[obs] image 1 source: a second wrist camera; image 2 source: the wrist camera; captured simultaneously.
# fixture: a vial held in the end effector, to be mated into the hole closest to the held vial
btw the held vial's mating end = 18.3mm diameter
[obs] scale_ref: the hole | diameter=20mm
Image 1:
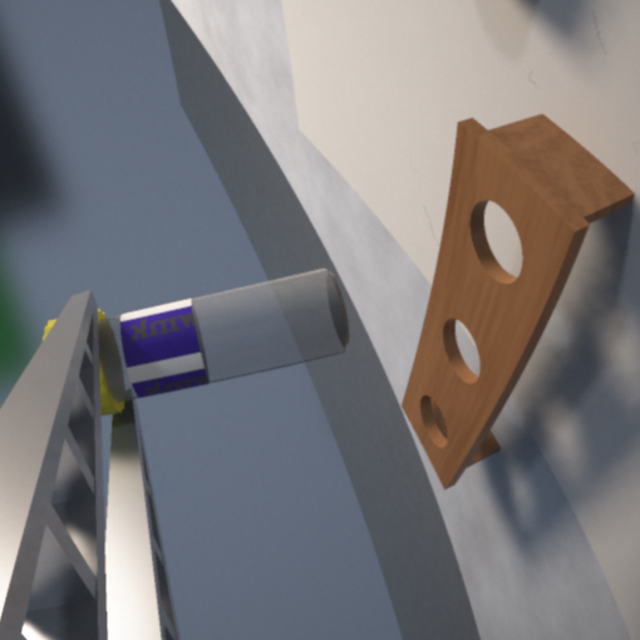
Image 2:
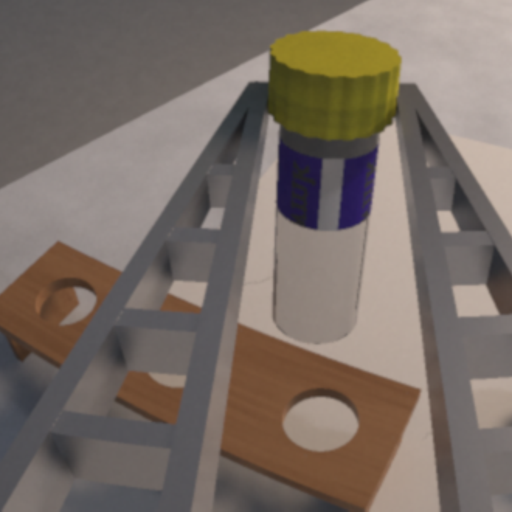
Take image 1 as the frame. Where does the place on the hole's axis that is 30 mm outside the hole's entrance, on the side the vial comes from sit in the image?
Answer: x=391, y=284
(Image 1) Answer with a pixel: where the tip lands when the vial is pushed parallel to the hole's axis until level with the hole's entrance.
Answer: x=494, y=247
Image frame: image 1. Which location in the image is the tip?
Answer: x=337, y=310
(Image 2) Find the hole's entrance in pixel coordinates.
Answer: x=320, y=418
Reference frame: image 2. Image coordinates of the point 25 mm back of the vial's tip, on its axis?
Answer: x=322, y=224
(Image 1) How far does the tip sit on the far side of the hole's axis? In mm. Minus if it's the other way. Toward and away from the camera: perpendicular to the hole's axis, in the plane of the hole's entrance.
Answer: 1
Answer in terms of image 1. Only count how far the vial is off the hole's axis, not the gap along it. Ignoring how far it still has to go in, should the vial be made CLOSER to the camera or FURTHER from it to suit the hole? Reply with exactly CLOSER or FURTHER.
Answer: CLOSER
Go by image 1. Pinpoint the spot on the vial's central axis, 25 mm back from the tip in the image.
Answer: x=223, y=336
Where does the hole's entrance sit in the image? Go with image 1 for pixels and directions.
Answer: x=495, y=242
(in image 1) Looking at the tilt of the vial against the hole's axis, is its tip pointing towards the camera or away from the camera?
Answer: Towards
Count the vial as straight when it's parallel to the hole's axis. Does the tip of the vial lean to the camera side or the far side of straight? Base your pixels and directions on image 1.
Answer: It leans to the camera side, by 5°.
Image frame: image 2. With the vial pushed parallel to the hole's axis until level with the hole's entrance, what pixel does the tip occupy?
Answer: x=315, y=417
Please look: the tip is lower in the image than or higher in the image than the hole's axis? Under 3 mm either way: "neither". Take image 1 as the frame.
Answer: neither
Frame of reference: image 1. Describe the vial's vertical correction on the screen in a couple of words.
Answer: Move it up
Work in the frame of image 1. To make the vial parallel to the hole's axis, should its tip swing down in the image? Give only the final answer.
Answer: No
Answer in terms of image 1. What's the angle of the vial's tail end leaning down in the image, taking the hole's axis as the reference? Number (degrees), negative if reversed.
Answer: -7
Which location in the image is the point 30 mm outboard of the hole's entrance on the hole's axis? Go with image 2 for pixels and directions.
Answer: x=320, y=354
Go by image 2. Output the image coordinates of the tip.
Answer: x=314, y=317
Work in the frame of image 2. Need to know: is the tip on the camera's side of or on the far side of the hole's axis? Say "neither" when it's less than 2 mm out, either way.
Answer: neither
